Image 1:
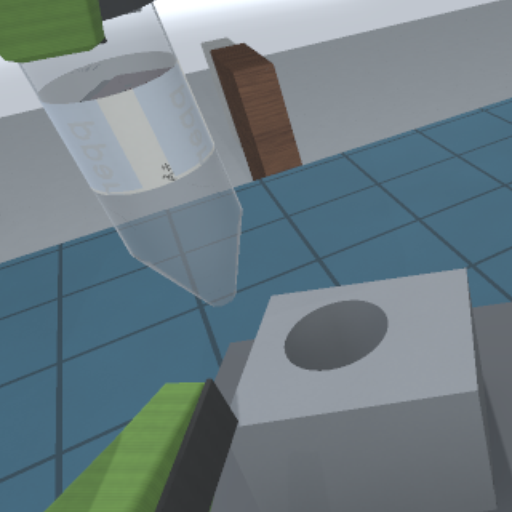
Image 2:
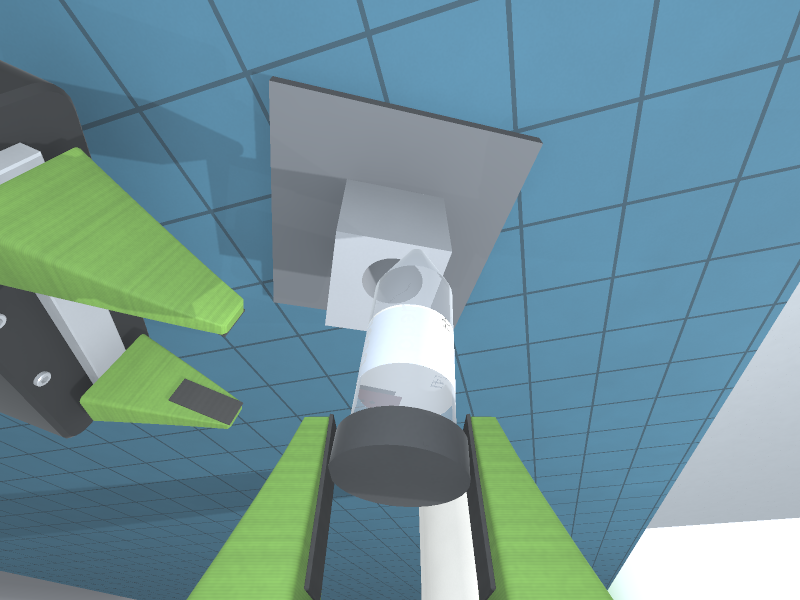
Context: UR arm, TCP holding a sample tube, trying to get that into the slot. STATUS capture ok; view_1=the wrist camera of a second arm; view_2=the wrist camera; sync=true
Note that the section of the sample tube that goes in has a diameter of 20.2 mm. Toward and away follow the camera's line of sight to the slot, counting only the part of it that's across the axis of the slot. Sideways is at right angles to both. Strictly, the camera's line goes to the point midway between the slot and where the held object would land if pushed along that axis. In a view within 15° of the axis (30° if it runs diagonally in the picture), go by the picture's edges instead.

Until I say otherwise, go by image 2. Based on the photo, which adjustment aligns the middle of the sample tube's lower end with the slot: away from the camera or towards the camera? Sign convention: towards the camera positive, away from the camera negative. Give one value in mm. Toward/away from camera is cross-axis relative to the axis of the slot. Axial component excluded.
-20

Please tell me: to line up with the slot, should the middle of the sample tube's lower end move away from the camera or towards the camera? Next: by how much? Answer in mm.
20 mm away

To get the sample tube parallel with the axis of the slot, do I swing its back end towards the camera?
no

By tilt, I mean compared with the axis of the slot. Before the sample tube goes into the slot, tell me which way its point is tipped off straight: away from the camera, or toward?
Away

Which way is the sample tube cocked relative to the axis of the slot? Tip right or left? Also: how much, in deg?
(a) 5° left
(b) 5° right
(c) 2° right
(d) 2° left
b

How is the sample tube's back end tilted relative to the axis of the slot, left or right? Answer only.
left
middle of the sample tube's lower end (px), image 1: (222, 297)
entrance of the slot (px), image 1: (336, 332)
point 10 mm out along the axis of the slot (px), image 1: (325, 294)
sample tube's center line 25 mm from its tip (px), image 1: (171, 196)
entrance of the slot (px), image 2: (392, 282)
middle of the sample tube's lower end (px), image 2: (416, 255)
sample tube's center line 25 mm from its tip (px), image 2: (411, 314)
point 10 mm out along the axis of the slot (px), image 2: (391, 302)
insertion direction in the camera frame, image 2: [0.00, -0.70, 0.71]
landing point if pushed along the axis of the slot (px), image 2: (415, 235)
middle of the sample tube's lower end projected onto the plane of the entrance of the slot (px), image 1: (238, 337)
